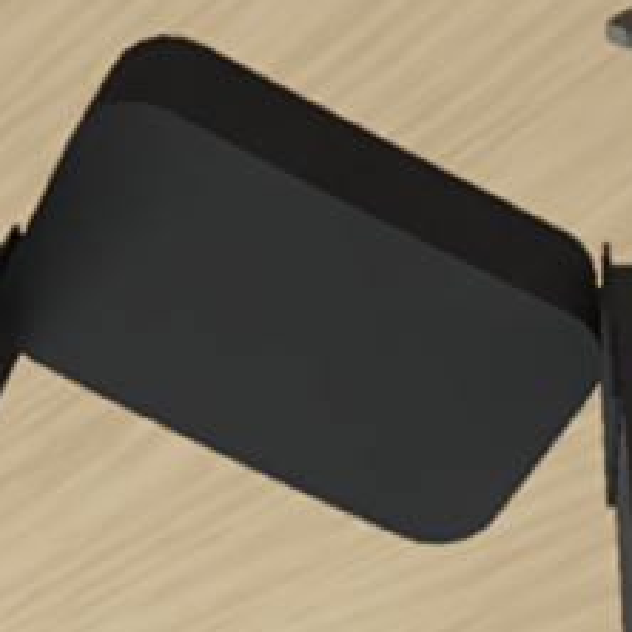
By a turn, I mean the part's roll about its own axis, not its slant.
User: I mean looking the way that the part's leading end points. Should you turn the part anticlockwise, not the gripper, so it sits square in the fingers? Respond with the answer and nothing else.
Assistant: Yes
